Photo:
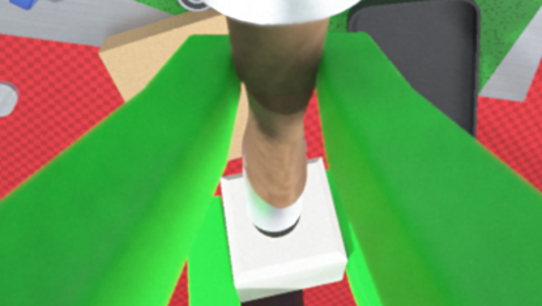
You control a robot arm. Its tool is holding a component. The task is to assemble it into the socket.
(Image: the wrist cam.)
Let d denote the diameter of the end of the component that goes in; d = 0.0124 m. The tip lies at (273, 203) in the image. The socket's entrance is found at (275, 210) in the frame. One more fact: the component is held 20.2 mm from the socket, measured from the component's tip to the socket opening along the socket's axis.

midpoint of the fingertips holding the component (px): (278, 64)
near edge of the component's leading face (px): (275, 231)
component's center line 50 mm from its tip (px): (276, 53)
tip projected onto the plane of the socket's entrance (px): (275, 230)
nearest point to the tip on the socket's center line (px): (273, 181)
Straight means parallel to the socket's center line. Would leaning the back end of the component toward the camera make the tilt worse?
No
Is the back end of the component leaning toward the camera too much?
No
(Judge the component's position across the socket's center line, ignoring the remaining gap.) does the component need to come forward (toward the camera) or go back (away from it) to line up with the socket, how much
back, 4.6 mm
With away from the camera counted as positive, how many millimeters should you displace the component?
4.6 mm
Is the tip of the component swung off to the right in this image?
No.
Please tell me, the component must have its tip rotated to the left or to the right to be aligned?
To the right.
